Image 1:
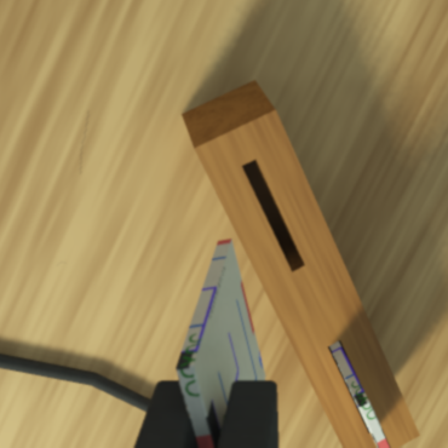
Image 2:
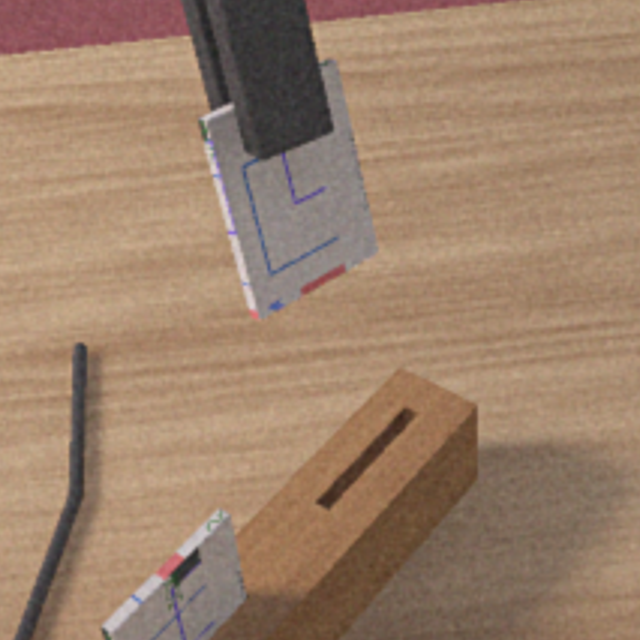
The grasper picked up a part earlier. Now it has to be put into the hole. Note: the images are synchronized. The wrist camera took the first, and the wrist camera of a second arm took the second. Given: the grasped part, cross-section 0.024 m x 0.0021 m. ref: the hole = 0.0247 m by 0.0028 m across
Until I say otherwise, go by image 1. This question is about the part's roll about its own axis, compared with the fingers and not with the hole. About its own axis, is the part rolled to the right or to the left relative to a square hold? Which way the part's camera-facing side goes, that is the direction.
Left

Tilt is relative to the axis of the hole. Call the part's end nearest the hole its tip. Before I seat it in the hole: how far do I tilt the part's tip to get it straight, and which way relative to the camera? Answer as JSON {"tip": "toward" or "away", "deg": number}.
{"tip": "toward", "deg": 7}

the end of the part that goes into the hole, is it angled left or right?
right

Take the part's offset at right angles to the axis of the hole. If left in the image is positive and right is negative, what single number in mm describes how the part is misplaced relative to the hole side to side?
+10.8 mm

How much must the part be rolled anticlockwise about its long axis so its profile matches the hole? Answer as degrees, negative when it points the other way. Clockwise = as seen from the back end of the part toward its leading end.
11
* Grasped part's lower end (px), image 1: (242, 309)
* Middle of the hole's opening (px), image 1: (274, 217)
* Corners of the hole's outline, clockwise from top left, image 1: (241, 165), (255, 159), (305, 265), (292, 272)
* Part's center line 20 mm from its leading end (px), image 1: (223, 390)
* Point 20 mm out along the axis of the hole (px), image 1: (300, 268)
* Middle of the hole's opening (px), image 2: (368, 456)
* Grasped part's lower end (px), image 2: (317, 285)
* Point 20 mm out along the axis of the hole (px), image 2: (361, 369)
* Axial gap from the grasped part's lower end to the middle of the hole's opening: 29.1 mm
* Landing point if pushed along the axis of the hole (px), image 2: (330, 414)
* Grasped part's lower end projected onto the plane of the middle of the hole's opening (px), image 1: (213, 226)
